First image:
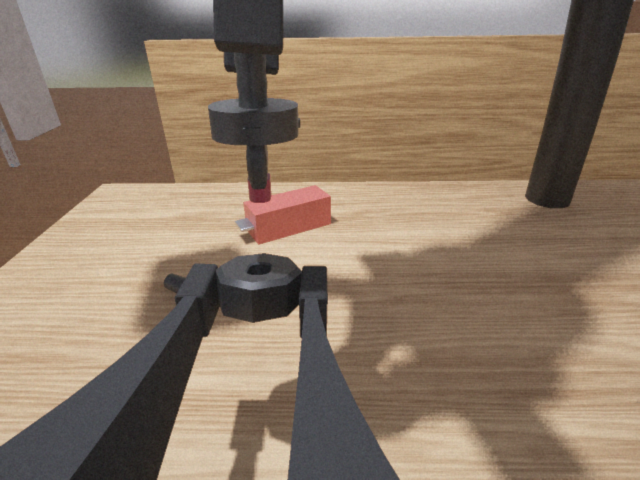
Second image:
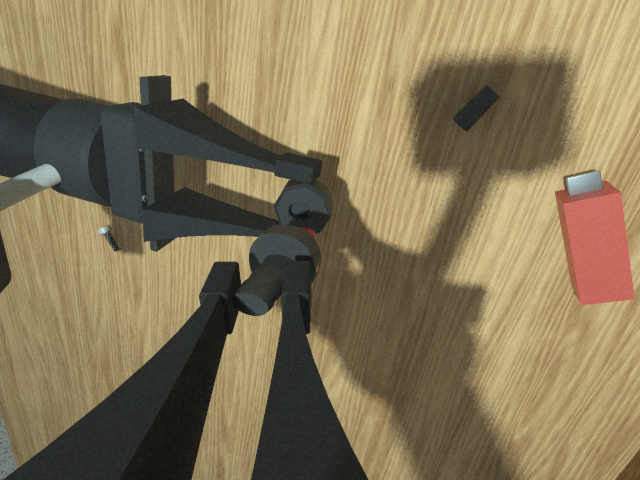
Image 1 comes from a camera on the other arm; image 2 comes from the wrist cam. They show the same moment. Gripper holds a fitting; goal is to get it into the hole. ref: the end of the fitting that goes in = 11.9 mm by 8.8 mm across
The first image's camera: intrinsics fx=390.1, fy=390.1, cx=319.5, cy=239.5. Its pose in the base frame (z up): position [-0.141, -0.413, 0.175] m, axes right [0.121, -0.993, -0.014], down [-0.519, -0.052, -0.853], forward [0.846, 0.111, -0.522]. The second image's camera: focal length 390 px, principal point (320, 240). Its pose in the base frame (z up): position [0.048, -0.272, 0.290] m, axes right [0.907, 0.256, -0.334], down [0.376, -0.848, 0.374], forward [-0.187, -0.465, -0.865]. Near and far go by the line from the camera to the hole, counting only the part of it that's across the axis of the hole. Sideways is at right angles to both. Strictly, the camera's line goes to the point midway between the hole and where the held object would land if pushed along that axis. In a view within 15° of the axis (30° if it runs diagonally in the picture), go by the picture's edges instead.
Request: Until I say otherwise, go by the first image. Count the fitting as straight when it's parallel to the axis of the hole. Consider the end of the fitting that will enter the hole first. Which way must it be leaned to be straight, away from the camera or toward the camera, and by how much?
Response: Toward the camera, 9°

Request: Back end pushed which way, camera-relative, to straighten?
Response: Away from the camera.

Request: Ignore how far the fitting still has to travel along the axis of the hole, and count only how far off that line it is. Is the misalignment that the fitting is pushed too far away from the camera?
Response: Yes

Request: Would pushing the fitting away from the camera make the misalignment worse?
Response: Yes

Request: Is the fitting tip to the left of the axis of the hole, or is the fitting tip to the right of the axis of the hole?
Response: right

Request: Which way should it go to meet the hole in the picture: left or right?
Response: Left

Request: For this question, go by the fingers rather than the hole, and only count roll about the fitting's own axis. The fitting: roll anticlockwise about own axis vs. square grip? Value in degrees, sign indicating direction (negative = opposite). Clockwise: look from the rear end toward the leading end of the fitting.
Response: -4

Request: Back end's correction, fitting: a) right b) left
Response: a
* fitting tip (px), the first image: (260, 197)
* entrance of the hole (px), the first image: (259, 268)
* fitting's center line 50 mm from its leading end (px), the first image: (250, 63)
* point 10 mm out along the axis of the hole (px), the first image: (258, 245)
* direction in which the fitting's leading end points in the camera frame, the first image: [0.00, 0.88, 0.47]
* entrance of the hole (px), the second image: (298, 212)
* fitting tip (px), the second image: (305, 234)
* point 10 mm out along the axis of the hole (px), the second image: (295, 218)
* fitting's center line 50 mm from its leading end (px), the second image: (269, 279)
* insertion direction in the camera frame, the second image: [0.12, -0.45, 0.89]
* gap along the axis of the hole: 27.6 mm
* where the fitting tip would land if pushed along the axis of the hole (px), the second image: (312, 214)
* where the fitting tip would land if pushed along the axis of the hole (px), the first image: (262, 260)
